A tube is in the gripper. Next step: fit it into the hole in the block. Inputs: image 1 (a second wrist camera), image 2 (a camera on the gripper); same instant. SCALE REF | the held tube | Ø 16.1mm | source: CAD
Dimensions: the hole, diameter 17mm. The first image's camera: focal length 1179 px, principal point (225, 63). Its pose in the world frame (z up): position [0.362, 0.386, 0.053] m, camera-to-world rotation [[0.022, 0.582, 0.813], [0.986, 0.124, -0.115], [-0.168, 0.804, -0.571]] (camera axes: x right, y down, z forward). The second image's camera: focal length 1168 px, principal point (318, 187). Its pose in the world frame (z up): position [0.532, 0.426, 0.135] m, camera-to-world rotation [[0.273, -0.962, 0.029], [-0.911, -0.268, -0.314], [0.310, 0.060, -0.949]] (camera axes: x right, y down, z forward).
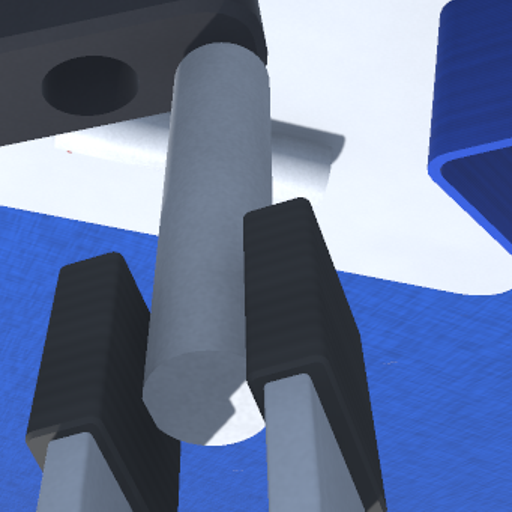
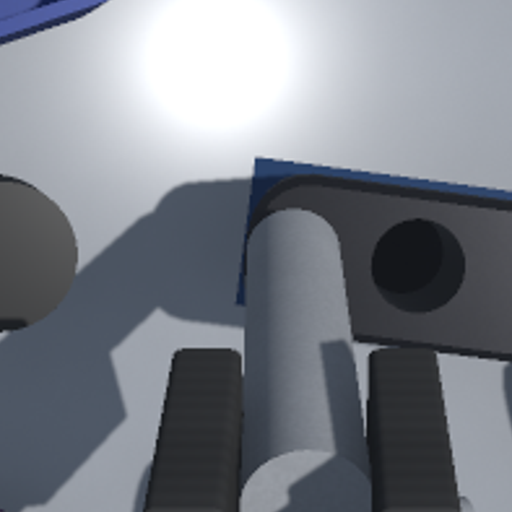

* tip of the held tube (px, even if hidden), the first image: (222, 80)
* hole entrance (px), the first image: (90, 86)
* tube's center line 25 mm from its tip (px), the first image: (218, 169)
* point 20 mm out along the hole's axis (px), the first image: (97, 184)
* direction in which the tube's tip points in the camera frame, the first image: [0.02, -0.52, 0.85]
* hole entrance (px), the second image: (418, 266)
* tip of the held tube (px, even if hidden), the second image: (293, 248)
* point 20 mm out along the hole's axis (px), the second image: (431, 277)
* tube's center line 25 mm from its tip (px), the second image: (297, 319)
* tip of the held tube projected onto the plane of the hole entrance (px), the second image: (293, 247)
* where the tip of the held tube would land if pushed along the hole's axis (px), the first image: (219, 61)

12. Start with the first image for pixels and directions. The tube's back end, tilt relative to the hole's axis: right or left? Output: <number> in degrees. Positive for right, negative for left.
-7

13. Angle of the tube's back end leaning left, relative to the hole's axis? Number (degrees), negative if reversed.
7

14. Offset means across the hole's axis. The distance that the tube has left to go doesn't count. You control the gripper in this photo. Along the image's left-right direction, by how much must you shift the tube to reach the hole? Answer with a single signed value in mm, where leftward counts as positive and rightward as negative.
+22.4 mm

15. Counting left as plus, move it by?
22.4 mm

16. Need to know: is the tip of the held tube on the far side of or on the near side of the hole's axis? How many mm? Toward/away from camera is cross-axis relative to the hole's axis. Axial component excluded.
3.0 mm to the near side

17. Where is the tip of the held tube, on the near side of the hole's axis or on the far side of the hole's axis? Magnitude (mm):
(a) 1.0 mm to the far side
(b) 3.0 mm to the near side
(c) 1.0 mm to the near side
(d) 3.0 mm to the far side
b

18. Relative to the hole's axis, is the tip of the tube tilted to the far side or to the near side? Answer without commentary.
far side

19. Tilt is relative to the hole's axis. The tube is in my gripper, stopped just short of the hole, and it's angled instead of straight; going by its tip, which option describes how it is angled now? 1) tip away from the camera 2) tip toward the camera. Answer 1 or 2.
1

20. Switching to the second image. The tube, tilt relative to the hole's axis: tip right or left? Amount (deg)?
1° left

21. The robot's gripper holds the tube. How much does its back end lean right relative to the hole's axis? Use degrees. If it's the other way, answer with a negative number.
1
